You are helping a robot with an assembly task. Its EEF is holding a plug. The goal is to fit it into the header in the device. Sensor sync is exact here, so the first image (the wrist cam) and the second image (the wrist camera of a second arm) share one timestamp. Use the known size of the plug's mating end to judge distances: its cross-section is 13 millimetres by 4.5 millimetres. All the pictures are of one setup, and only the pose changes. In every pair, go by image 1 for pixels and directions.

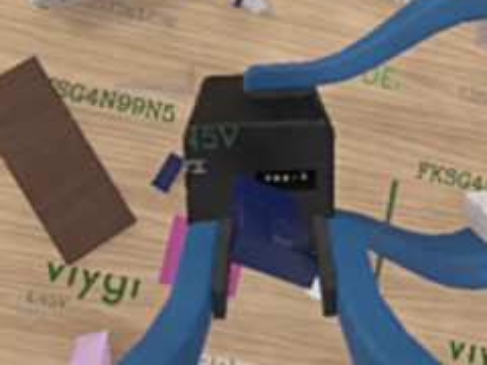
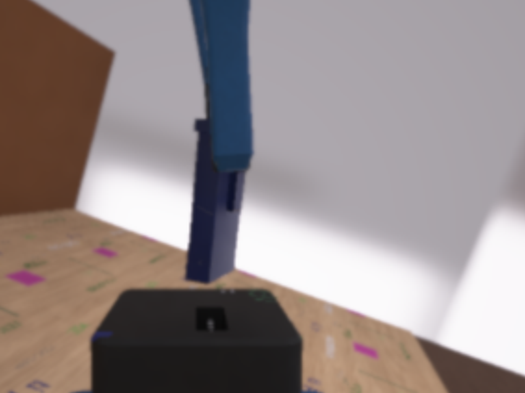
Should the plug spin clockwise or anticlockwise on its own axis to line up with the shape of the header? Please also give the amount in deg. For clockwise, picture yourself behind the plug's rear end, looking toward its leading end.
Anticlockwise, 24 deg

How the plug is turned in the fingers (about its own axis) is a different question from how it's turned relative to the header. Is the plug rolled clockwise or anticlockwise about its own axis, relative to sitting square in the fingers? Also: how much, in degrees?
Clockwise, 24 deg

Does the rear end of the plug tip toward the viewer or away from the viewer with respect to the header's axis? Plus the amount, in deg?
Toward, 5 deg
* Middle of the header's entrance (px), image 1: [286, 180]

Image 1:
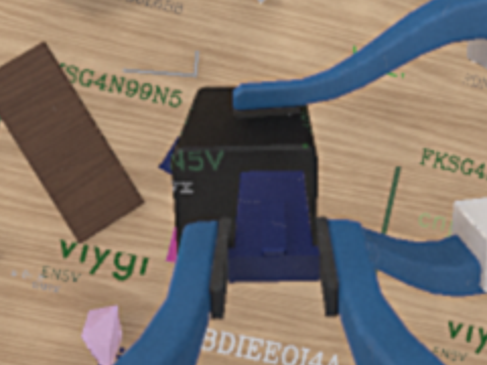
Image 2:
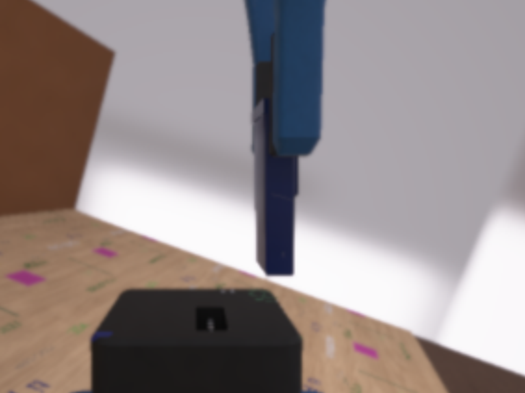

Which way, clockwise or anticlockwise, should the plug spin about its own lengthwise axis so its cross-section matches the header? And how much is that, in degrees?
0 deg

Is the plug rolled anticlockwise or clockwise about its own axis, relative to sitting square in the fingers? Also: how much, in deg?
0 deg

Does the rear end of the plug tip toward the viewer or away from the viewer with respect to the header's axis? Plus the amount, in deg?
Away, 1 deg
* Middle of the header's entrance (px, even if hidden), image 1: [270, 201]
